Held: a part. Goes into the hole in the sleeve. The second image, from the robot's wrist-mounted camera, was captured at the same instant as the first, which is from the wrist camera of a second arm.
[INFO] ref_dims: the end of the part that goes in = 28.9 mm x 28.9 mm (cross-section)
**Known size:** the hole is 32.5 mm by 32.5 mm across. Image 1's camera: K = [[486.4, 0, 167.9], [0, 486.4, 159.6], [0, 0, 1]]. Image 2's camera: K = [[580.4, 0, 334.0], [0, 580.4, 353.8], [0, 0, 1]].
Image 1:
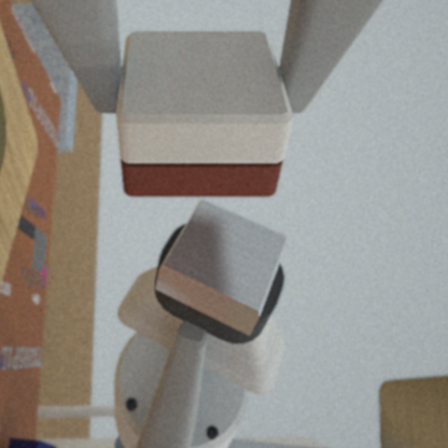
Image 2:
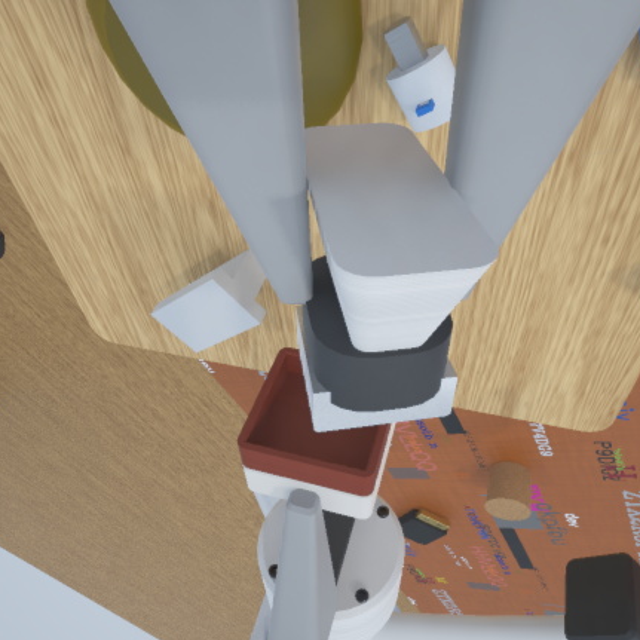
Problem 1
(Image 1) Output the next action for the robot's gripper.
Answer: Tilt the part's tail end 7° right, pivoting on its tip. Turn it 26° clockwise, as seen from its tail end. Move the part 11.2 mm left and 13.2 mm farther from the camera. Then push it straight in.

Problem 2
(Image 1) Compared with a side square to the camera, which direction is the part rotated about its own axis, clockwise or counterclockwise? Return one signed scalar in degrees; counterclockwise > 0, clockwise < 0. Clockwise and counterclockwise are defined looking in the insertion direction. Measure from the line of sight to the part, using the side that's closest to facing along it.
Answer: +5

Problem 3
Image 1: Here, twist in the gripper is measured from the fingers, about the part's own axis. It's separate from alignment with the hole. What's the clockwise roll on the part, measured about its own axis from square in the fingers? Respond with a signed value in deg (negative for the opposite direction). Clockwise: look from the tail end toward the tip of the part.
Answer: -9
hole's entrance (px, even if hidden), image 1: (196, 145)
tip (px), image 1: (228, 249)
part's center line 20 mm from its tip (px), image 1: (214, 287)
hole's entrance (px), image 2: (322, 406)
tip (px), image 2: (368, 379)
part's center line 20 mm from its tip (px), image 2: (372, 308)
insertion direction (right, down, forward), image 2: [0.01, 0.67, 0.74]
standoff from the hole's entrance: 26.8 mm
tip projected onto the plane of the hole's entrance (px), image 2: (365, 445)
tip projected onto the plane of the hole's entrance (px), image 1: (237, 184)

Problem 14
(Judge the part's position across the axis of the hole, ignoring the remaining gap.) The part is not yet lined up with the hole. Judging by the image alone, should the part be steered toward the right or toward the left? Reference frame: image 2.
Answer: Toward the left
